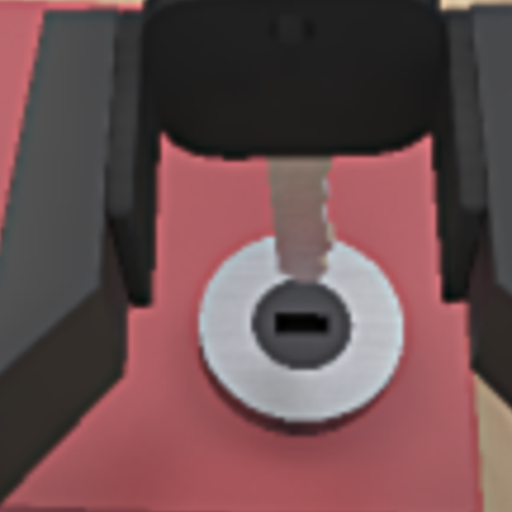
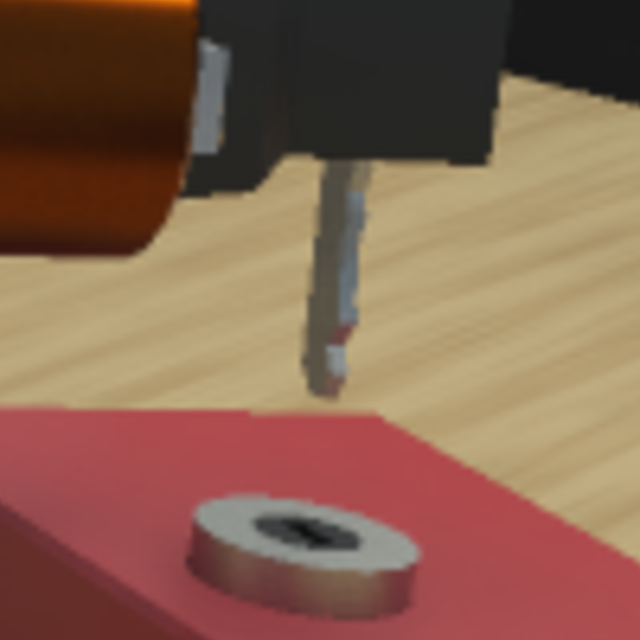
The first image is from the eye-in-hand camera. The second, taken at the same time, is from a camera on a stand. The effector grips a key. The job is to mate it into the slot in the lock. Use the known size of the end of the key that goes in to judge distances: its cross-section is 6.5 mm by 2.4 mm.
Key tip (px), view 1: [307, 273]
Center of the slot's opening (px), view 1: [302, 324]
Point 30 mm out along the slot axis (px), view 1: [327, 205]
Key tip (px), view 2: [323, 396]
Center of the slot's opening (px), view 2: [307, 533]
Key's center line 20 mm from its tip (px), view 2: [344, 209]
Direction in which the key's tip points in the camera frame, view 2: [-0.12, 0.93, 0.35]
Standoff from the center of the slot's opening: 15.2 mm
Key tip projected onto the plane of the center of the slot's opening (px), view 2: [300, 531]
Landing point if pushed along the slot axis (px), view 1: [296, 328]

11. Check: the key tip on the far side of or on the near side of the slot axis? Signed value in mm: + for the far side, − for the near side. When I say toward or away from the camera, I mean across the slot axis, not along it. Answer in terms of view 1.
-0.7

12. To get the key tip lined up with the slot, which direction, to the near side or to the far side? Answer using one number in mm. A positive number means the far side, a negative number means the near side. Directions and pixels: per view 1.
+0.7

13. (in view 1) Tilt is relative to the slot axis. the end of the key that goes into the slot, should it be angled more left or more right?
left

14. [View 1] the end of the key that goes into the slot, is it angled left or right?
right
